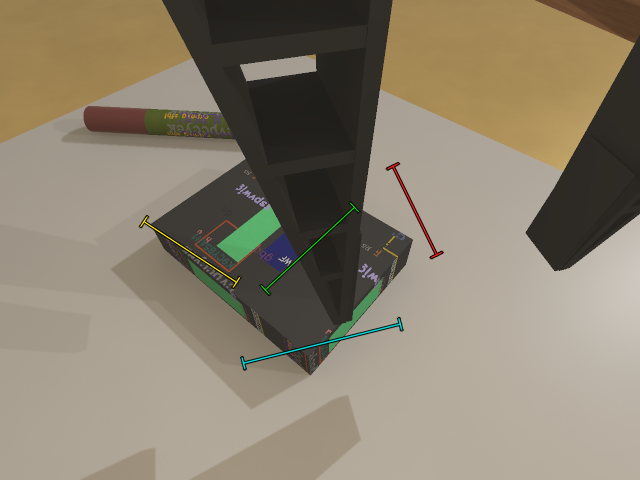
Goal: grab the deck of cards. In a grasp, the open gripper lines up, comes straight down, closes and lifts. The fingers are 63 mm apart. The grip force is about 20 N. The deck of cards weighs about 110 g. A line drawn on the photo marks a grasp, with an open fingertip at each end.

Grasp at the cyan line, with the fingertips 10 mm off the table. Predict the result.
It slips out as the fingers close.
